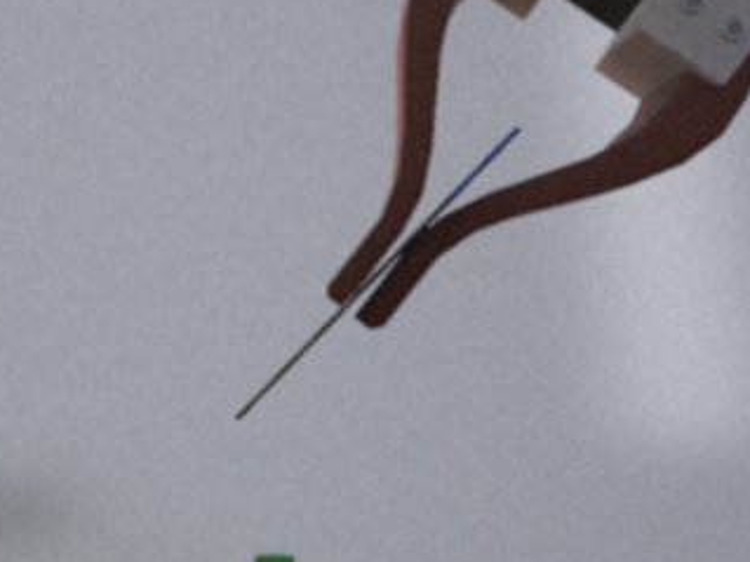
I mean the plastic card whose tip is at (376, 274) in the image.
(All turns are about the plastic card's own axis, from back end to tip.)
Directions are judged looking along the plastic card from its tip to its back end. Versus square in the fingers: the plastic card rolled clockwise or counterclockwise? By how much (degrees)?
Clockwise, 6°
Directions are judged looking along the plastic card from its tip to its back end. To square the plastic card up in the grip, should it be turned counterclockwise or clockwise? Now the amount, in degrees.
Counterclockwise, 6°
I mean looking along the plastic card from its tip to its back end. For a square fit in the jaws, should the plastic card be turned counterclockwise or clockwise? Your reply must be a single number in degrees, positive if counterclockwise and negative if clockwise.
+6
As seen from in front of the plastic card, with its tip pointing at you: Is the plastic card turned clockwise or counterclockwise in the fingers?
Clockwise
